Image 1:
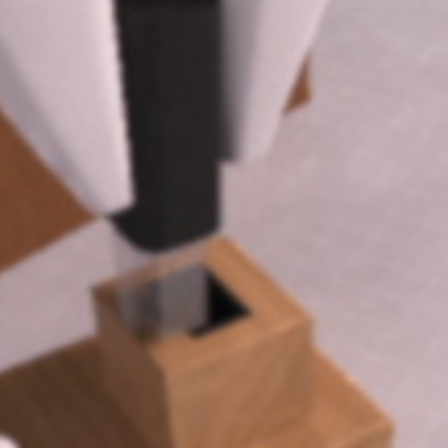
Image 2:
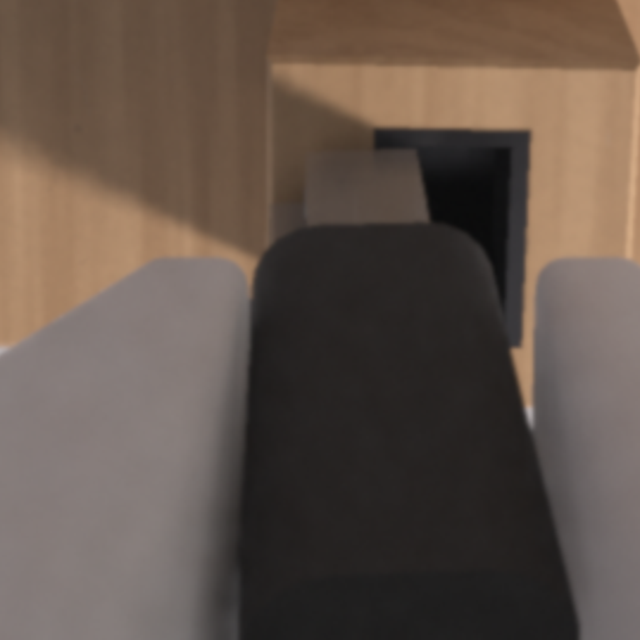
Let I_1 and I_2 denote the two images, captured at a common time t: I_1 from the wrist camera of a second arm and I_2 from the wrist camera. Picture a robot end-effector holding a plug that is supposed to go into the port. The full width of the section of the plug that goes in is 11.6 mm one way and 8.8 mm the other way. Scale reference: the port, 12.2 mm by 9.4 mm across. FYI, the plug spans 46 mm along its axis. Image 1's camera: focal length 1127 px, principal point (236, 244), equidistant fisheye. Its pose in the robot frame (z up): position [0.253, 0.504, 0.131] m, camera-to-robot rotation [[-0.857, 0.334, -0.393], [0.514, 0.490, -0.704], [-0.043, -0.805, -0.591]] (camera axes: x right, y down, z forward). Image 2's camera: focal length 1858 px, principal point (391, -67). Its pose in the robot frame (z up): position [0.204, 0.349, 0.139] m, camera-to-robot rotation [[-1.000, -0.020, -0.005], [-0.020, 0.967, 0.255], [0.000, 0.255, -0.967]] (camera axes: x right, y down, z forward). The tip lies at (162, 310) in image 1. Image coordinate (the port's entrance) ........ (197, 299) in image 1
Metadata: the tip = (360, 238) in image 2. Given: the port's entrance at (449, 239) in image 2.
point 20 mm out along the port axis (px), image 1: (187, 177)
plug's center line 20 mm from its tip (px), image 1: (157, 185)
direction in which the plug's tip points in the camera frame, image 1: [-0.01, 0.82, 0.57]
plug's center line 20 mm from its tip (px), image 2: (376, 402)
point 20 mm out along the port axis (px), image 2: (461, 403)
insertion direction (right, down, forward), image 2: [0.00, -0.25, 0.97]
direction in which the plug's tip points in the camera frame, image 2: [-0.06, -0.26, 0.96]
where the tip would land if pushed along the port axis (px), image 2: (360, 235)
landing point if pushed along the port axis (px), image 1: (162, 312)
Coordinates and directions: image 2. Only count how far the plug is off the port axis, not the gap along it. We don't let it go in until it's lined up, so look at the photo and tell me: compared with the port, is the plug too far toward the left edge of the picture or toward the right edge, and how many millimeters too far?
Toward the left edge, 5.4 mm
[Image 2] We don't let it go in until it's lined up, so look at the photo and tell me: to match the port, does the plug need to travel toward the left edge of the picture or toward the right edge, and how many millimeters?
Toward the right edge, 5.4 mm
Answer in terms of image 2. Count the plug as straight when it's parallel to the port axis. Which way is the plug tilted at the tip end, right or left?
Left
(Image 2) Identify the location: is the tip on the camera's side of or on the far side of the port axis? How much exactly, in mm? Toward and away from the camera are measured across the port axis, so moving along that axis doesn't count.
0.3 mm to the camera's side
